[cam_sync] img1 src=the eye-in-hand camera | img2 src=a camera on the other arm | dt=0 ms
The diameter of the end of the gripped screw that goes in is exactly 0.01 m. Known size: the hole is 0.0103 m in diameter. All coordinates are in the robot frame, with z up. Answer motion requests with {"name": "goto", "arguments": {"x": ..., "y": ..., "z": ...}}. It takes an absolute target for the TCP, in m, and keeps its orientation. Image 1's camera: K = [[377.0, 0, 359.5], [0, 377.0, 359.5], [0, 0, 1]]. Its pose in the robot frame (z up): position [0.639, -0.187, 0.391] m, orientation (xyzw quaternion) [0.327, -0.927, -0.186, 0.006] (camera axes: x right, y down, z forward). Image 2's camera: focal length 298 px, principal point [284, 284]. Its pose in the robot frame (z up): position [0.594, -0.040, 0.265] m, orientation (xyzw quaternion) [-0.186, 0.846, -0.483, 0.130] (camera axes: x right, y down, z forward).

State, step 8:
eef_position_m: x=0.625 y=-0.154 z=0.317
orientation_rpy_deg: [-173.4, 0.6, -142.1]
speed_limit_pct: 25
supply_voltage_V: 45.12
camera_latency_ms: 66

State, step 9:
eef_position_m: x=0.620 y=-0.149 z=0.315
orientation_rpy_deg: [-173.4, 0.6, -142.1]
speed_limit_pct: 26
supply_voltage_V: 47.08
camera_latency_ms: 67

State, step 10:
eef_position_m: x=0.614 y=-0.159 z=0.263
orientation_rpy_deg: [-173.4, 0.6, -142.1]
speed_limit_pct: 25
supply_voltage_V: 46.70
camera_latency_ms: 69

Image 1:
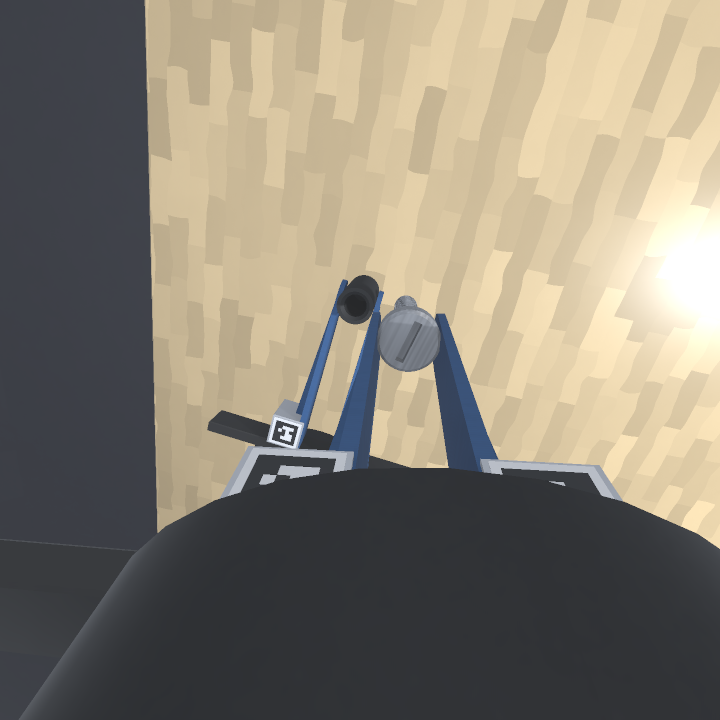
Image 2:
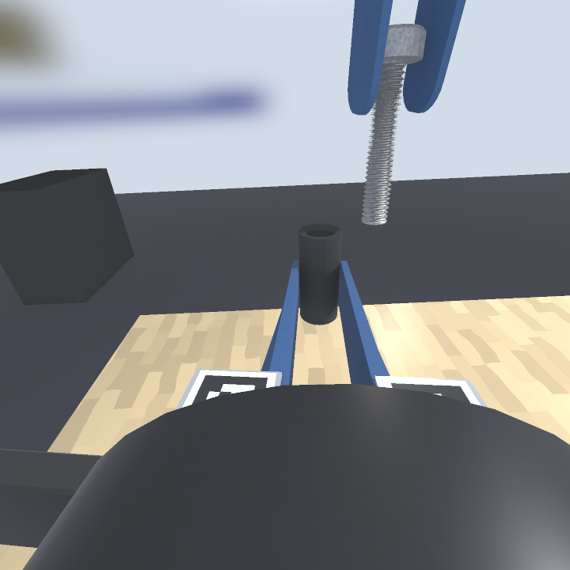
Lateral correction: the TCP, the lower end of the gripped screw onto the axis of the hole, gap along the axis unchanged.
{"name": "goto", "arguments": {"x": 0.631, "y": -0.145, "z": 0.263}}

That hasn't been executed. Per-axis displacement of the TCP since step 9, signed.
x=-0.006 y=-0.010 z=-0.052

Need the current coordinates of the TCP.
x=0.614 y=-0.159 z=0.263
